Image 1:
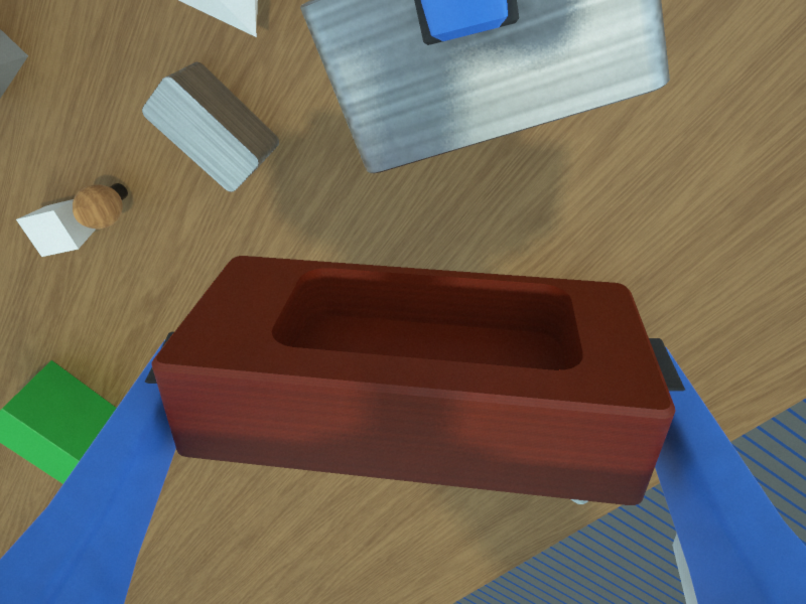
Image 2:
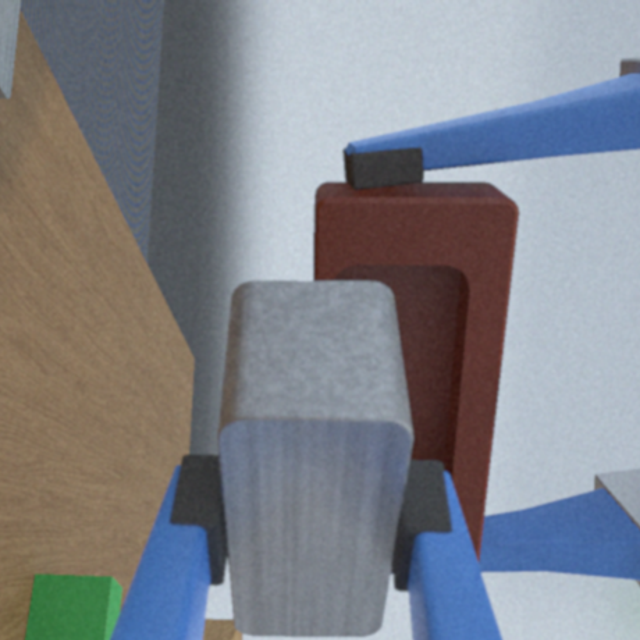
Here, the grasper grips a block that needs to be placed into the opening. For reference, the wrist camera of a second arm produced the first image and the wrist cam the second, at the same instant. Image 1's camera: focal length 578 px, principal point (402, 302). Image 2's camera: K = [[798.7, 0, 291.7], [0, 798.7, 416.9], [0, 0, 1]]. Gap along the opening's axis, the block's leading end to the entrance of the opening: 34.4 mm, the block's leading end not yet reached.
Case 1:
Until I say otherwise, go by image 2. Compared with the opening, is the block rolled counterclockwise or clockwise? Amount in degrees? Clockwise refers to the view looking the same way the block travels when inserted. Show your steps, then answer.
Across its leading end, its midline runs from (237, 405) to (381, 407)
Matched to the opening, that would run from (237, 406) to (381, 406)
So it's rolled about 1° clockwise
Answer: 1° clockwise

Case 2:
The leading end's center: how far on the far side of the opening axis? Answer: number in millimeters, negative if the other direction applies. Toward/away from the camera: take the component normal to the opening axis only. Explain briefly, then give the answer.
Image 2: leading end at (309, 406), opening at (394, 393)
Image 1: leading end at (506, 113), opening at (428, 312)
Let g be the gap along the axis, d the offset away from image 2's camera, and s the offset to the right in image 2
s ≈ -16.7 mm
In image 2 it looks -0.8 mm out along the axis: 0.4 g + 0.91 d + 0.11 s = -0.8
In image 1 it looks 38.2 mm out along the axis: 0.83 g - 0.03 d - 0.56 s = 38.2
Solving: g = 34.3 mm, d = -13.9 mm
Answer: -13.9

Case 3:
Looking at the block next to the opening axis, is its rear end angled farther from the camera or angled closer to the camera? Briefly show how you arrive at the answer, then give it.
Leading end at (309, 406)
20 mm back along its center line: (310, 494)
If it were straight, that would be at (307, 459)
The difference has a component of 39.5 px farther from the camera
At about 5.67 px/mm, that's 39.5 / 5.67 = 7.0 mm
Its rear end leans asin(7.0 / 20) = 20° that way, so its leading end points closer to the camera
Answer: farther
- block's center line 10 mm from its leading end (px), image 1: (492, 59)
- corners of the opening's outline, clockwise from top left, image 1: (305, 266), (568, 285), (587, 373), (263, 344)
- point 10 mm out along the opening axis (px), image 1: (430, 268)
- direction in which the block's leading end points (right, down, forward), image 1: [0.34, 0.80, 0.50]
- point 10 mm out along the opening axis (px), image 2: (398, 412)
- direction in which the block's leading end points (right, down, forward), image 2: [0.01, -0.71, 0.71]
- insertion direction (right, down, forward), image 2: [0.03, -0.42, 0.91]
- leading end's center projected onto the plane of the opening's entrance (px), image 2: (311, 341)
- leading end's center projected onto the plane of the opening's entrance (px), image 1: (489, 270)
